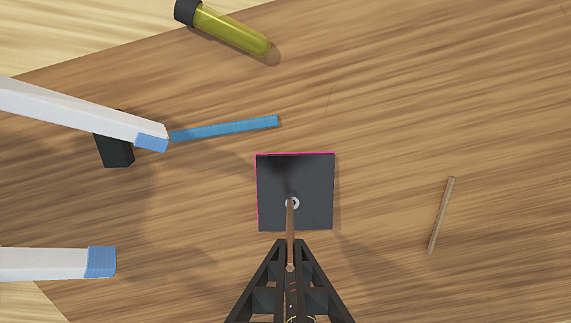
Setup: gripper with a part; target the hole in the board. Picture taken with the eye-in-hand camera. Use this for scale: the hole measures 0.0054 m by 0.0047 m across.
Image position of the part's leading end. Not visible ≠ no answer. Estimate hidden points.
(290, 202)

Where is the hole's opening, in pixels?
(292, 203)

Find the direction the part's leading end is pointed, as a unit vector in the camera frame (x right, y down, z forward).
[0.02, -0.25, 0.97]

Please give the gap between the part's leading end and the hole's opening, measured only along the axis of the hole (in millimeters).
1.9 mm

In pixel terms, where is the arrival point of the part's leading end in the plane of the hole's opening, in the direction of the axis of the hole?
(290, 200)

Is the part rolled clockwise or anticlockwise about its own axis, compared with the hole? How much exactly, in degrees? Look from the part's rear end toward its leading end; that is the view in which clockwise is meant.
Hard to tell from this view: somewhere between 31° clockwise and 6° anticlockwise. A closer look or another angle would help.

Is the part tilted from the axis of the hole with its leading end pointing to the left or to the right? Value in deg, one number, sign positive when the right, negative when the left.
3

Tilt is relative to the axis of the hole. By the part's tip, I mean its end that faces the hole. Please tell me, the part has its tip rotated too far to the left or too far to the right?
Too far to the right.

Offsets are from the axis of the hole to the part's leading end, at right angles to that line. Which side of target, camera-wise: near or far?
Near.

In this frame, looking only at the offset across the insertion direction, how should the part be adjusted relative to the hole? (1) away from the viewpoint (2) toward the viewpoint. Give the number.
1

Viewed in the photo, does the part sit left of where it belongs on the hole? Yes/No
Yes

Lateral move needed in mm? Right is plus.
1.3 mm

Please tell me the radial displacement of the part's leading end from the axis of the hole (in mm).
2.4 mm
